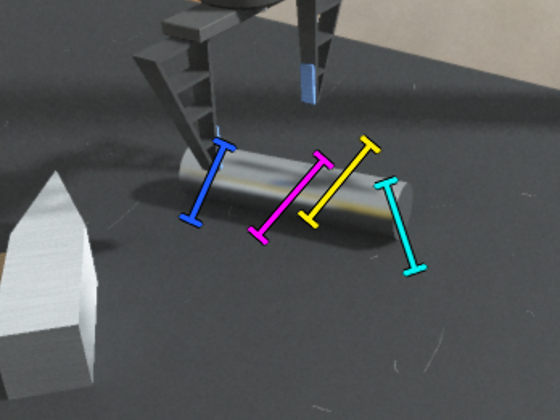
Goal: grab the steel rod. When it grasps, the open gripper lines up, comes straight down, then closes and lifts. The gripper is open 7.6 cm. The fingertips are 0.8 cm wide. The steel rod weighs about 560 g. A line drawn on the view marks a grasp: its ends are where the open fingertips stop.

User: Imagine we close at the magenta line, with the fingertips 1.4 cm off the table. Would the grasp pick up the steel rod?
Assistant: Yes.
